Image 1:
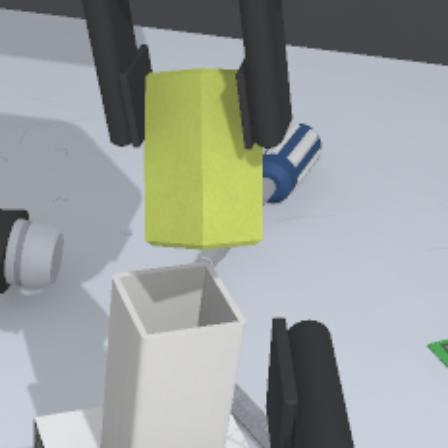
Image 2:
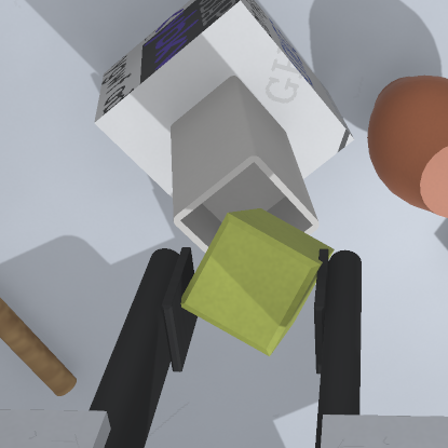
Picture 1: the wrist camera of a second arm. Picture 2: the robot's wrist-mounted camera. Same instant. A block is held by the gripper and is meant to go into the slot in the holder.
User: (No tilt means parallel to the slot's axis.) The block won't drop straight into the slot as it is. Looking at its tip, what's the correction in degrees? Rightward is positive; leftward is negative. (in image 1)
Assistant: -7°

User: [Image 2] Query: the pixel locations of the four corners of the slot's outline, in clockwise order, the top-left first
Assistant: (180, 220), (254, 161), (313, 225), (242, 279)

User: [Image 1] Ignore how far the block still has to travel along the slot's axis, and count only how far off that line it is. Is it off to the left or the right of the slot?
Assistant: right

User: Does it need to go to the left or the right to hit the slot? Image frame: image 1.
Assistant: left

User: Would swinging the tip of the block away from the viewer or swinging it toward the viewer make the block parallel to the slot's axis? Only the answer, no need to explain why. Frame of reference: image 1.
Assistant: Away

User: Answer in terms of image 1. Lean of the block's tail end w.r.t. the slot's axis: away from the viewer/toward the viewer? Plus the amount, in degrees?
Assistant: Away, 29°

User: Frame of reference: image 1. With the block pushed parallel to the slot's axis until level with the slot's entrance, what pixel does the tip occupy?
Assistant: (195, 307)

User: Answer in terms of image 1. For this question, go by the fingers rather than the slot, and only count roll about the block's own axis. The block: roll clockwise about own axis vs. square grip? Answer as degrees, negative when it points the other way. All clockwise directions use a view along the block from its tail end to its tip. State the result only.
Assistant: +29

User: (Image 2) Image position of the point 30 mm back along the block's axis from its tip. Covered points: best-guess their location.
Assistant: (250, 283)

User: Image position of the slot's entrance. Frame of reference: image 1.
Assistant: (177, 298)

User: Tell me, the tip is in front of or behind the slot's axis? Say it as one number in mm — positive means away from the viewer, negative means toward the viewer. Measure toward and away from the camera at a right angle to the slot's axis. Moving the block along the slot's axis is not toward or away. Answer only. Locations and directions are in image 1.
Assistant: -2

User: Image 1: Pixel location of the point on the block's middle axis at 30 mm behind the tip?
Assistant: (202, 87)

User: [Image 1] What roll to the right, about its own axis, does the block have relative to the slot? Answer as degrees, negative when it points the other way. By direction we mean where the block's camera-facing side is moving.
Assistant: +23

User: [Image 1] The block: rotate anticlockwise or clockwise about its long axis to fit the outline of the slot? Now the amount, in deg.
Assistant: Clockwise, 23°

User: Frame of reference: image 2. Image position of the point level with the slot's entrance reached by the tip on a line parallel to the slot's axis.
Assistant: (268, 226)

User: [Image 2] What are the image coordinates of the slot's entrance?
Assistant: (247, 222)

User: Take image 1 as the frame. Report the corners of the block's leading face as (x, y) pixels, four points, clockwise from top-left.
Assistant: (152, 245), (204, 241), (254, 244), (202, 250)

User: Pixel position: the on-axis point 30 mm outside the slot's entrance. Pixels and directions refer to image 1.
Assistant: (192, 171)

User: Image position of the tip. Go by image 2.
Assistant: (278, 265)

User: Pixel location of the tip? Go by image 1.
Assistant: (203, 245)

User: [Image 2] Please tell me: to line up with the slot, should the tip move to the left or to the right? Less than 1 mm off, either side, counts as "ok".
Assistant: Left

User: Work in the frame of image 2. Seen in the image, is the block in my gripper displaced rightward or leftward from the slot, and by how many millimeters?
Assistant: Rightward, 4 mm
